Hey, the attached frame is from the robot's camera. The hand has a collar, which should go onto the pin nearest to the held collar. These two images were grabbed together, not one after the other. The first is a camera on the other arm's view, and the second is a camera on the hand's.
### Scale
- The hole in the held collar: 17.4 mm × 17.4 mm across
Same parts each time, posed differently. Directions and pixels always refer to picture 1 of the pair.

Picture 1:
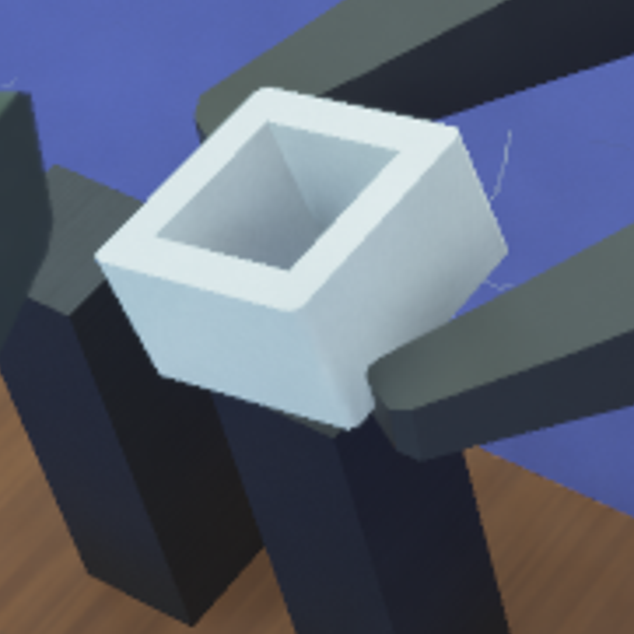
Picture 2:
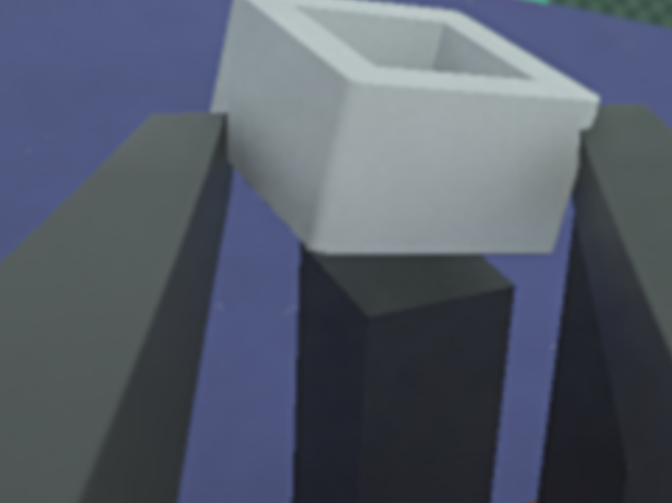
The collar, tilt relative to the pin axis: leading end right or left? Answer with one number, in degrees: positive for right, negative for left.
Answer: 7
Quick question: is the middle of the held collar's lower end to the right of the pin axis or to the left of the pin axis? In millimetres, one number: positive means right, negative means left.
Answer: 2.6
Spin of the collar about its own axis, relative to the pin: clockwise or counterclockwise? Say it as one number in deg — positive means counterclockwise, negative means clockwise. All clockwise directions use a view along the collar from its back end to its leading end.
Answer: 1
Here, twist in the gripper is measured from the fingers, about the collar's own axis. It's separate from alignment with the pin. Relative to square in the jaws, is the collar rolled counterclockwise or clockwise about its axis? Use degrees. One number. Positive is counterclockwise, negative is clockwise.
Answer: 29
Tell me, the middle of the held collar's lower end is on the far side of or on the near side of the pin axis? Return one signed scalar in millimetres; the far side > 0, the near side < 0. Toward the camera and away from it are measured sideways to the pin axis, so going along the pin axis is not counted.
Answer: -3.0
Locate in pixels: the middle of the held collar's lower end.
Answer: (334, 311)

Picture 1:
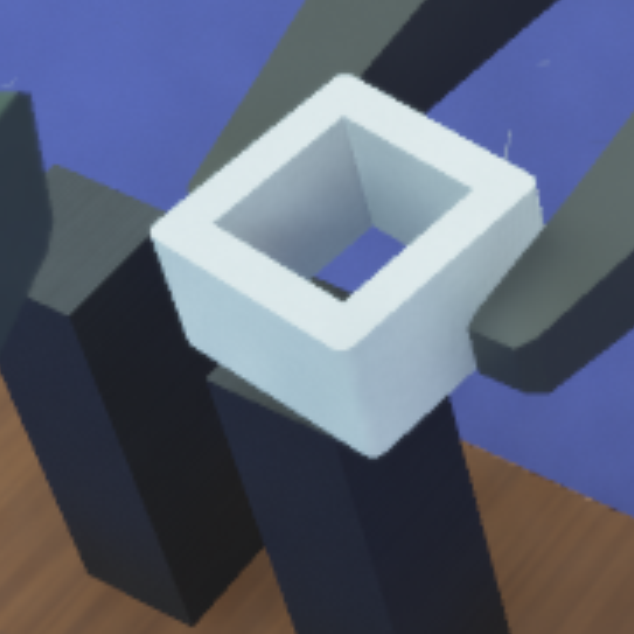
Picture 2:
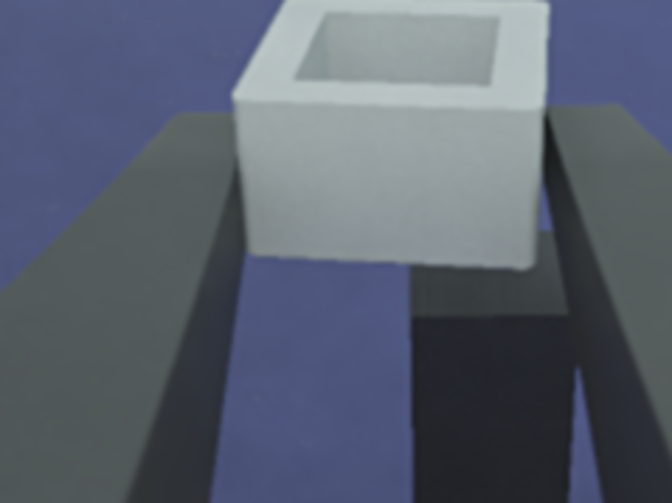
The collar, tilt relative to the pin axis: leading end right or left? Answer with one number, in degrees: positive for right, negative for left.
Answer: 0
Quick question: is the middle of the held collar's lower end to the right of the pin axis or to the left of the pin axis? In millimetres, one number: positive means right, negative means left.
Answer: 6.1
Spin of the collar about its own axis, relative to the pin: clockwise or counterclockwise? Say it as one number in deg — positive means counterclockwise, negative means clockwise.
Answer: -7
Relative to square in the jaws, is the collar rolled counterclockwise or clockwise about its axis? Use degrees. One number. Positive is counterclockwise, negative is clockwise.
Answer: -7
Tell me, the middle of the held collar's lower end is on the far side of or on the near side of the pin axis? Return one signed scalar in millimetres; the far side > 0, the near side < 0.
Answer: -5.9
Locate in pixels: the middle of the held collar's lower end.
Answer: (373, 316)
